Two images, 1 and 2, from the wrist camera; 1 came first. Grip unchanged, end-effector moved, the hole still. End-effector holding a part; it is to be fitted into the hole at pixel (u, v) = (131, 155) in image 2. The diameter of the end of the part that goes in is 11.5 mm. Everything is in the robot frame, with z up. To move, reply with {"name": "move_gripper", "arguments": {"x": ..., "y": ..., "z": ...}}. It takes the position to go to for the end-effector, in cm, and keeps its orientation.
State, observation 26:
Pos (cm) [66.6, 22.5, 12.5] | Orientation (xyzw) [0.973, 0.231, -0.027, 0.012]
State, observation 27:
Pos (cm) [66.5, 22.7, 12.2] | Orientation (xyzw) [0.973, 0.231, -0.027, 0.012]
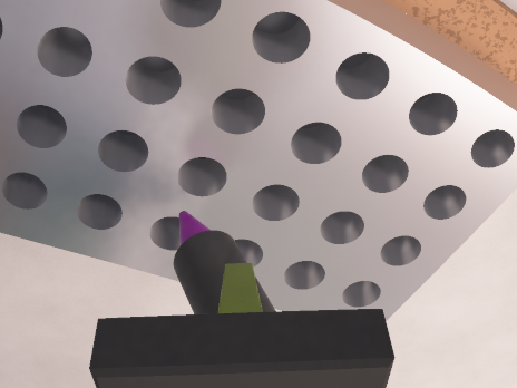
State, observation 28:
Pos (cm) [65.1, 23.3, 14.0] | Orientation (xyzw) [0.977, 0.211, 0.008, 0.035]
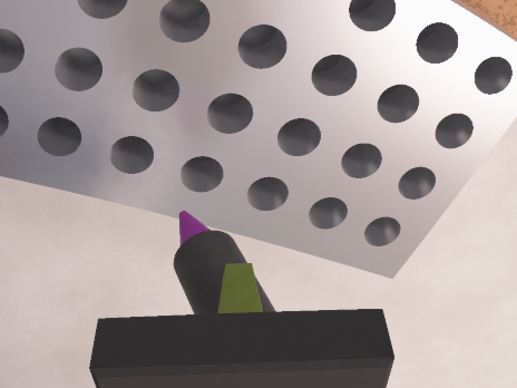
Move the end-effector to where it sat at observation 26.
{"name": "move_gripper", "arguments": {"x": 66.6, "y": 22.5, "z": 12.5}}

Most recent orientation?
[0.977, 0.211, 0.008, 0.035]
